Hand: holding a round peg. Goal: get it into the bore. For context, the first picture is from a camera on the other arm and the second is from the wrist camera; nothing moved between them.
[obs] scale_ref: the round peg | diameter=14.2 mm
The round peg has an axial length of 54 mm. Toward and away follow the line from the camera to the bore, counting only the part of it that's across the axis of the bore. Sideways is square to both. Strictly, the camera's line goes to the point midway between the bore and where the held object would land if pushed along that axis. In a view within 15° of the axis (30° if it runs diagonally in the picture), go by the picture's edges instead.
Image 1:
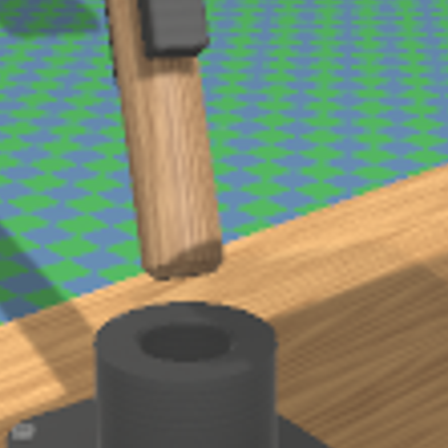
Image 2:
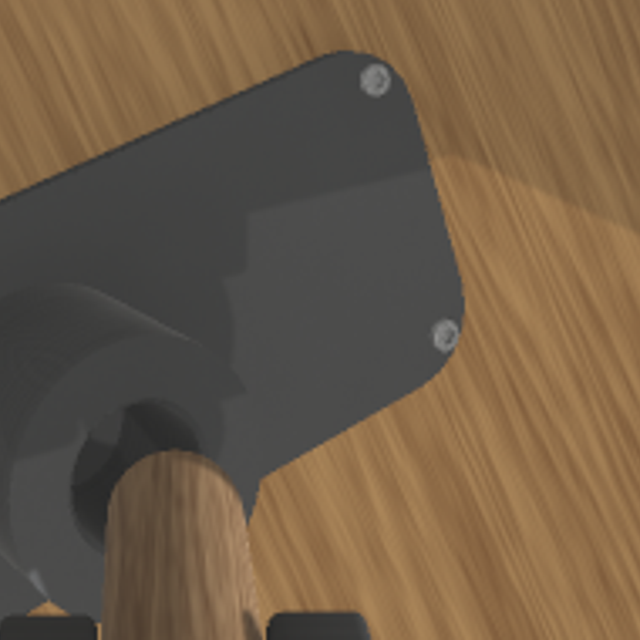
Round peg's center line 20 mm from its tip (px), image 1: (169, 158)

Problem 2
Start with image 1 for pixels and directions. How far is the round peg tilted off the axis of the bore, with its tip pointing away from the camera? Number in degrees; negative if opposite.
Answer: -27
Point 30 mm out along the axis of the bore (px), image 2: (284, 582)
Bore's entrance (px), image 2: (140, 478)
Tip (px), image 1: (185, 276)
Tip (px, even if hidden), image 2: (175, 511)
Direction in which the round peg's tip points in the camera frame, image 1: [0.13, 0.99, -0.01]
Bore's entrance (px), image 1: (185, 339)
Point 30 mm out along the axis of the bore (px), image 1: (184, 172)
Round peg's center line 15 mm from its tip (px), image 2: (178, 571)
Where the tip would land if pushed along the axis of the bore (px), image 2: (128, 477)
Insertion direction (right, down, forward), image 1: [-0.01, 0.90, 0.43]
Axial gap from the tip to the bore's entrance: 11 mm

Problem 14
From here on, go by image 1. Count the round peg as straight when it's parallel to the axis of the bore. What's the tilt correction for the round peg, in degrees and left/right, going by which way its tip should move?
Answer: 7° left

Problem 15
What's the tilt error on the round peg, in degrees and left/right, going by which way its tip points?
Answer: 7° right

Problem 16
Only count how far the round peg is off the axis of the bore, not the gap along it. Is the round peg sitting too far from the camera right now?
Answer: Yes
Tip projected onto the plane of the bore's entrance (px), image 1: (185, 335)
